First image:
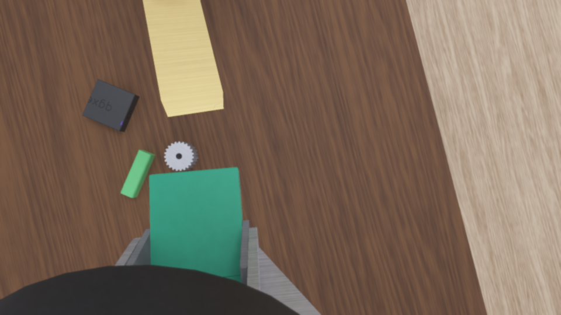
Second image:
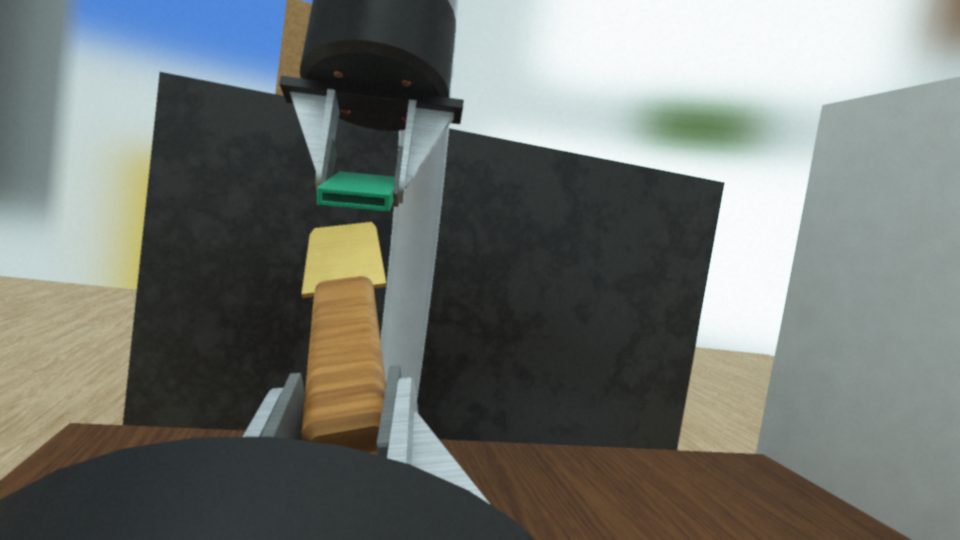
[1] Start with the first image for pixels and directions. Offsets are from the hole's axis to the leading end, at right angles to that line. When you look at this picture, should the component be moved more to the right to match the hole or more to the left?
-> left

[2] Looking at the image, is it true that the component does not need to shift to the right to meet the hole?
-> Yes

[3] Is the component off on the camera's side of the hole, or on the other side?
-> the other side

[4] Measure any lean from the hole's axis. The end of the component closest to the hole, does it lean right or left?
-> It leans right.

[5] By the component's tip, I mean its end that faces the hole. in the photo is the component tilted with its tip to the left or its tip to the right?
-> right

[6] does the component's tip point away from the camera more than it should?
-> no

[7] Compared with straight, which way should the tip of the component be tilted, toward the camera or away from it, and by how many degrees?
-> Away from the camera, 8°

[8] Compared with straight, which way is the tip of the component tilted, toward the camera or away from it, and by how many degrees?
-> Toward the camera, 8°
